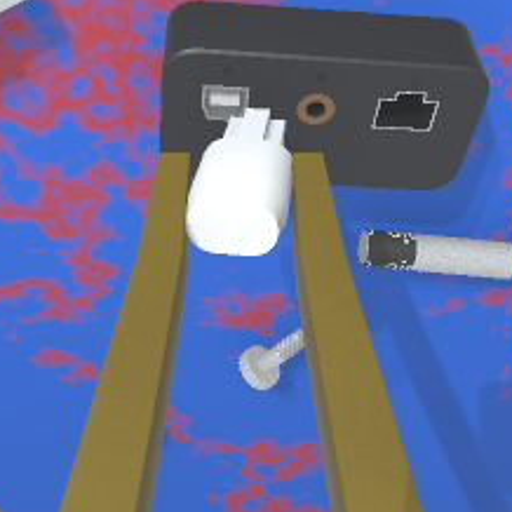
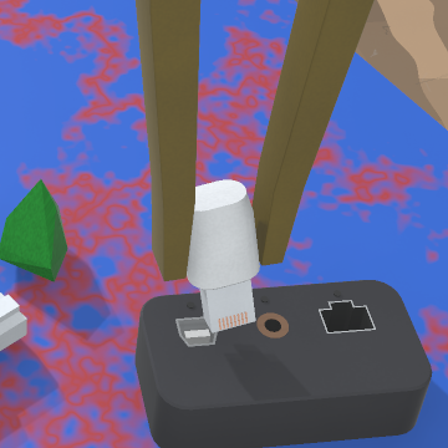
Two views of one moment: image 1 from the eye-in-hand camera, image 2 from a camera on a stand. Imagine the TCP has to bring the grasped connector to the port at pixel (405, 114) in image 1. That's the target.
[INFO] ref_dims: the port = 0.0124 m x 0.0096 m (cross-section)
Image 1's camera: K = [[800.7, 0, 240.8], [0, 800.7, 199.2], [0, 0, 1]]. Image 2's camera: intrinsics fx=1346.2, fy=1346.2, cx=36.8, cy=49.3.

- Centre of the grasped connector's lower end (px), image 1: (257, 132)
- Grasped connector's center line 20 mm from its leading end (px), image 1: (245, 177)
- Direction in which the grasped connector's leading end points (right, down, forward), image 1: [0.13, -0.51, 0.85]
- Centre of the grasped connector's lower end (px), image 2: (229, 320)
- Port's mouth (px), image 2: (347, 319)
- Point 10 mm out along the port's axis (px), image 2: (353, 293)
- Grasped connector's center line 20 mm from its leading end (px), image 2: (221, 256)
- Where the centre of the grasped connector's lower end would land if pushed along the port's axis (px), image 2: (226, 336)
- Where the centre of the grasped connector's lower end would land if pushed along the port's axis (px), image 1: (256, 113)
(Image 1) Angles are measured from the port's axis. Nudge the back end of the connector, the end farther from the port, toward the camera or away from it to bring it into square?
Away from it
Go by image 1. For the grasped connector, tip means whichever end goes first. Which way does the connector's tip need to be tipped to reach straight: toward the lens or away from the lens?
Toward the lens, by 15°.
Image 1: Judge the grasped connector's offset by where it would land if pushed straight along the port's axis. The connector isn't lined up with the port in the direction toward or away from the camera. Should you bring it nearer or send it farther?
Farther
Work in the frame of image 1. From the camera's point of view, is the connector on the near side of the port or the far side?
The near side.
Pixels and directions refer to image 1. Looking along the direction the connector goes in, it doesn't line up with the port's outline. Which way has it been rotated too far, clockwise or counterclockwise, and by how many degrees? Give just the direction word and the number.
counterclockwise 5
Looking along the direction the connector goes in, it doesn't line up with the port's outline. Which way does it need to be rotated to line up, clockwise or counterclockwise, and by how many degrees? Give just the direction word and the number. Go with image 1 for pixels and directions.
clockwise 5
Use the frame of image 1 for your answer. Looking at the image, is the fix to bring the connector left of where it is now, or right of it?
The fix is to bring it right.
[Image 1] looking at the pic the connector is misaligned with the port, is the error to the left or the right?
to the left
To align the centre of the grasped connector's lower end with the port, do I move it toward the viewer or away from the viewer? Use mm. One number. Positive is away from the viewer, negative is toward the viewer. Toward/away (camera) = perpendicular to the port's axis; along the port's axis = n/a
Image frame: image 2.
15.7
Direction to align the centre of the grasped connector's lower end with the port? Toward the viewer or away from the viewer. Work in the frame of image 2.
Away
